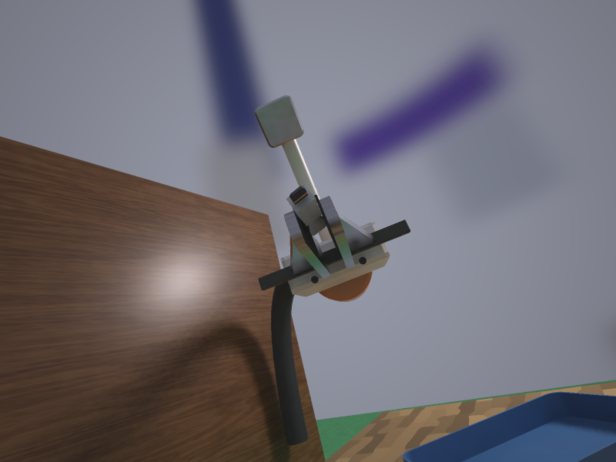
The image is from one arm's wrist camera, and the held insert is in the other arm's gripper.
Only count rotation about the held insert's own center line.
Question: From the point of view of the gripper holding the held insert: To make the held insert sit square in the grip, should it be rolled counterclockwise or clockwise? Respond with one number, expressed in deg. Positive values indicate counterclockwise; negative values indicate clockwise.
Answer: 17
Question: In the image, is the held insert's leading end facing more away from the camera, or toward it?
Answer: toward
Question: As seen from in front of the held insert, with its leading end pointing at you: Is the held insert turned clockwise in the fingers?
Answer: no
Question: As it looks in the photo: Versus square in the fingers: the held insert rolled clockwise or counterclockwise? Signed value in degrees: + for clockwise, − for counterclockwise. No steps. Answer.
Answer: -17
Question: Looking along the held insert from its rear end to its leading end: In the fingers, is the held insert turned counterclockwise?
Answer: no
